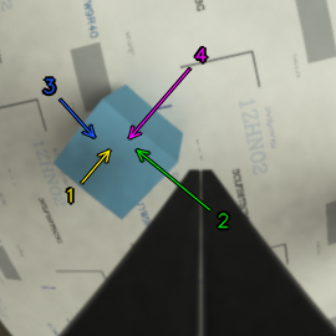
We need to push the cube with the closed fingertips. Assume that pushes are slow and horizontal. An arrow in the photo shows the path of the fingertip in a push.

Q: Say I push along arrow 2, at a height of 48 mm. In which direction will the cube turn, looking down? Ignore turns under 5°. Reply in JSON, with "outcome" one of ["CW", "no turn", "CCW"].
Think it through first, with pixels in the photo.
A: The push goes from (209, 209) to (137, 150).
In the photo, it goes mostly left.
The center of mass is at (122, 148). Projected to the push's height, it's at (116, 157).
The push's line passes above the center of mass.
Pushing left, above the center of mass, turns it counterclockwise.
Answer: {"outcome": "CCW"}
